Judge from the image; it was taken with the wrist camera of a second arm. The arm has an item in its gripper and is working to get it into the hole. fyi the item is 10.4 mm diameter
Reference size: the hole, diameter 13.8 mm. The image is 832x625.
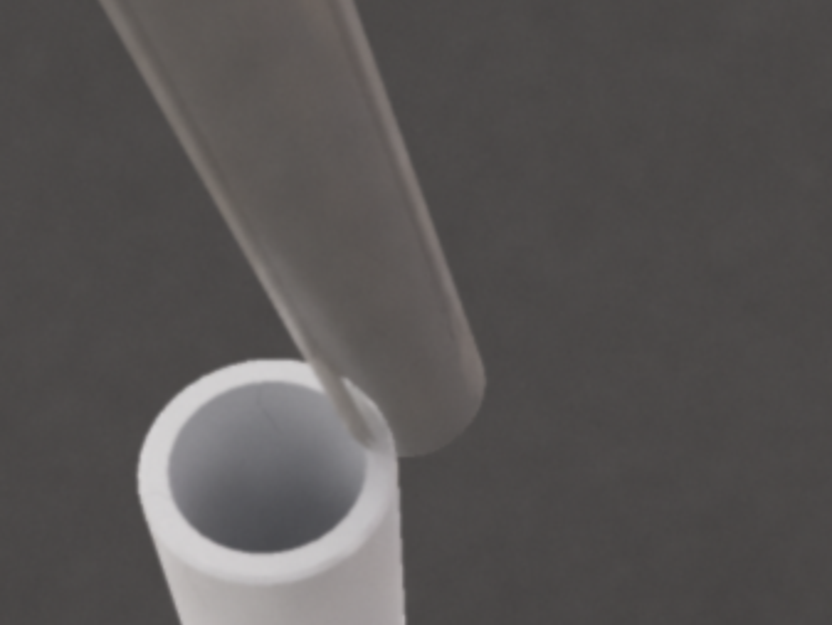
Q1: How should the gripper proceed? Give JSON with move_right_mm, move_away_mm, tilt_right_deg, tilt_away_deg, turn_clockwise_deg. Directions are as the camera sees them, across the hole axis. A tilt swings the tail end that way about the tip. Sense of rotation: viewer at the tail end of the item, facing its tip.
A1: {"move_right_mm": -10.2, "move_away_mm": -2.8, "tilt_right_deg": 11, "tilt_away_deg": 5, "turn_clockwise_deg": 0}

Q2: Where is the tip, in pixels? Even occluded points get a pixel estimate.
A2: (409, 387)

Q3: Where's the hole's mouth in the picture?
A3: (267, 465)

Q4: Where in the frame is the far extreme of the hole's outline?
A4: (260, 381)

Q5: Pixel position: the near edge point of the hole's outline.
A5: (274, 553)

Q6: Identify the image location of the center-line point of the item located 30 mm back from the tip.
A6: (293, 135)

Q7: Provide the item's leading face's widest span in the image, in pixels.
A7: 152 px

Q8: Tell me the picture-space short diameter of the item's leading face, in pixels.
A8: 133 px

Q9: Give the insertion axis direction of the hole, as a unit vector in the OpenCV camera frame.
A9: [0.02, 0.48, 0.88]

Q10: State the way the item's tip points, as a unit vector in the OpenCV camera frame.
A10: [0.20, 0.37, 0.91]

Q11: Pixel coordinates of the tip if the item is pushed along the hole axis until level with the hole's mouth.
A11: (410, 414)

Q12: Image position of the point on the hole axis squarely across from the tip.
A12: (262, 438)

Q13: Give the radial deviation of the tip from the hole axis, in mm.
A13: 10.6 mm
